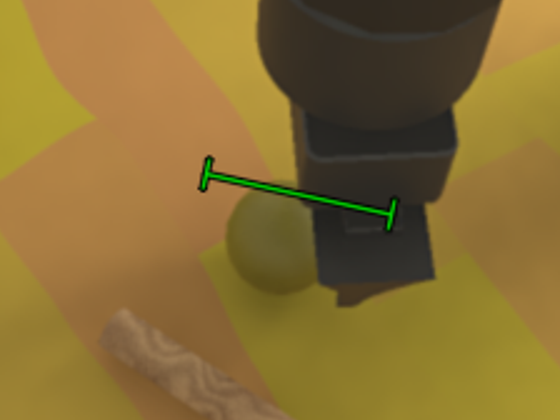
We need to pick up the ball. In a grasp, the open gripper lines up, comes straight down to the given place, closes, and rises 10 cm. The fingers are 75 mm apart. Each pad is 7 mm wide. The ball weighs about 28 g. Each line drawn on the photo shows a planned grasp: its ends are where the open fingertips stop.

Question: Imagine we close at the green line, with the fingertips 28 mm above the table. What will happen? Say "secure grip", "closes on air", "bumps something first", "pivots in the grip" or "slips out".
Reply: slips out
